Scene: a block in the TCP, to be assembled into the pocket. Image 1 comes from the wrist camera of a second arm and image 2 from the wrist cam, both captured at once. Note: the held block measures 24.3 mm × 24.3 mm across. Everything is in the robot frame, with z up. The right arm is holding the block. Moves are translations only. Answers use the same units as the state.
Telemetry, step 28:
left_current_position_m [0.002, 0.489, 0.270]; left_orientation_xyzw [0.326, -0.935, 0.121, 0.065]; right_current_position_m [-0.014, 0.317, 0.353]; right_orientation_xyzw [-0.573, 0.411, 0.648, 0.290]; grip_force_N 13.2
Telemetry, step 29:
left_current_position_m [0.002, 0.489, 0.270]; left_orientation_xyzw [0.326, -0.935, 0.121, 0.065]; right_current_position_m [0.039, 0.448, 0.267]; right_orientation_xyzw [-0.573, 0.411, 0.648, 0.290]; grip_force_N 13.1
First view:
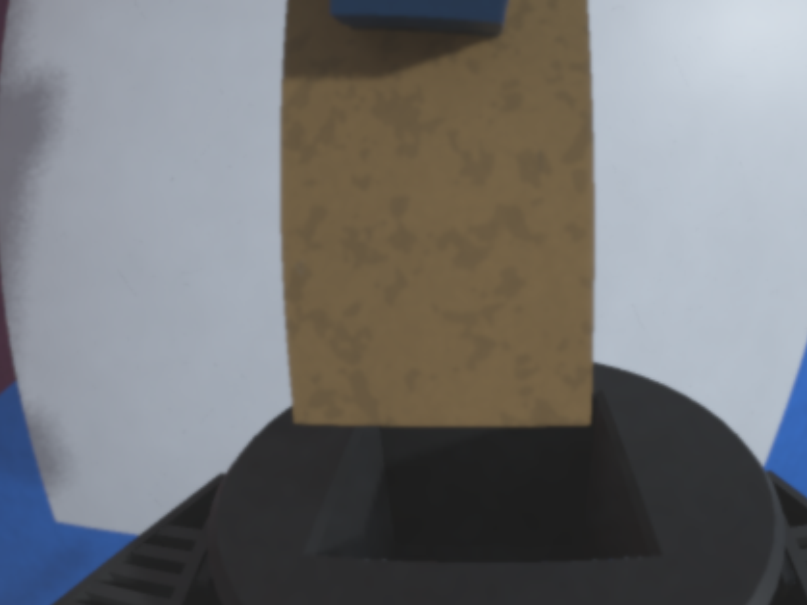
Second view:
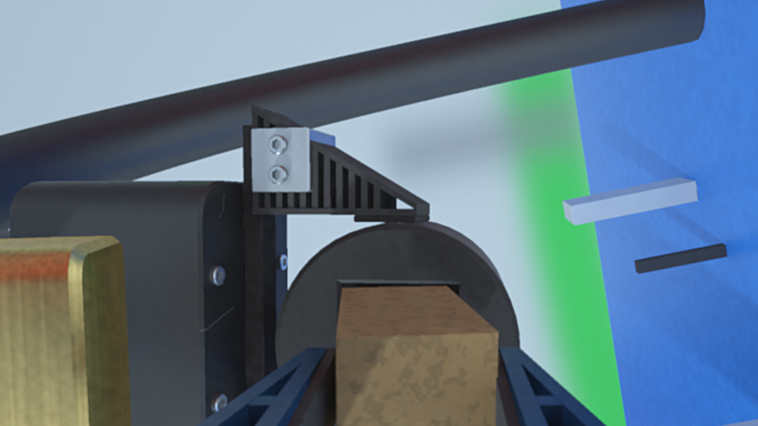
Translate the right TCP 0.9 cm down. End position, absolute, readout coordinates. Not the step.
[0.039, 0.448, 0.258]
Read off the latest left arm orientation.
[0.326, -0.935, 0.121, 0.065]
